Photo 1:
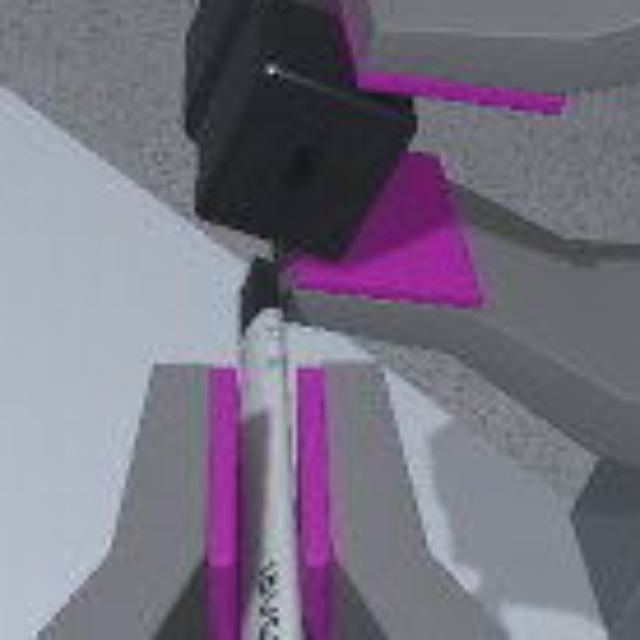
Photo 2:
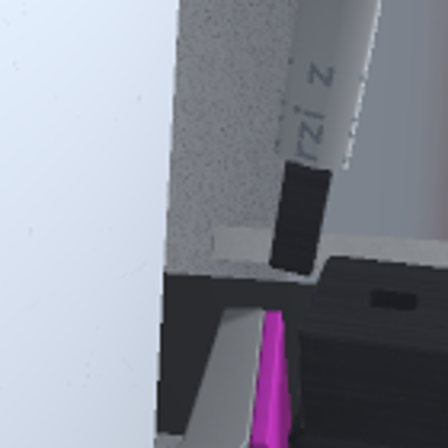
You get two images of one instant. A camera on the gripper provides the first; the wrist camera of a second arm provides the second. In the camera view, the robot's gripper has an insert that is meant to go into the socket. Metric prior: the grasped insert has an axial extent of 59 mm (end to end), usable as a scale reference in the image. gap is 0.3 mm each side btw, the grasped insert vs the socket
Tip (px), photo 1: (258, 278)
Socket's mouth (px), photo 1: (304, 172)
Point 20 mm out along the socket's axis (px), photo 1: (311, 311)
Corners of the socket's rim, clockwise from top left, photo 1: (300, 143), (332, 155), (308, 200), (276, 189)
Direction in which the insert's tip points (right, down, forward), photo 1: [-0.01, -0.57, 0.82]
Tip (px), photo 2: (291, 266)
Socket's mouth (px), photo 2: (392, 300)
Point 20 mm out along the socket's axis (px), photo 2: (397, 125)
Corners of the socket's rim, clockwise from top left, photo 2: (370, 288), (419, 294), (414, 311), (364, 305)
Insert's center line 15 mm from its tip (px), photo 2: (314, 136)
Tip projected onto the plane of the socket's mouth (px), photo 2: (292, 288)
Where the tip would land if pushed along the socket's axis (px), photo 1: (258, 261)
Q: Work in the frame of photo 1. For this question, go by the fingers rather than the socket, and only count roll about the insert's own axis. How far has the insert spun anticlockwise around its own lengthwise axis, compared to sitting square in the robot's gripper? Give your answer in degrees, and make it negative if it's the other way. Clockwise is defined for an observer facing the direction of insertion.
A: -21
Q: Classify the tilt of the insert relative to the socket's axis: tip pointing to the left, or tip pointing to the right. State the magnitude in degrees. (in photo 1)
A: Left, 1°
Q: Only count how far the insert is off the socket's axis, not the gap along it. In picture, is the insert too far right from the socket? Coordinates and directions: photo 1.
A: No
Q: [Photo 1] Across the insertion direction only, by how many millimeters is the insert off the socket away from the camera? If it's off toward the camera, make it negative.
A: +10 mm
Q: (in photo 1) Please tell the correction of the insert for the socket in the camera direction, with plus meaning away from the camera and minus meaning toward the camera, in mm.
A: -10 mm
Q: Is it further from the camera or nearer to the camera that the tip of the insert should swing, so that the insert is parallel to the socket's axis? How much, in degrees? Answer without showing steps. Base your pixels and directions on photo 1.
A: Nearer, 11°
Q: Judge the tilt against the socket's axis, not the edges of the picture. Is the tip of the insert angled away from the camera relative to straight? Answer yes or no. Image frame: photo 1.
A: yes
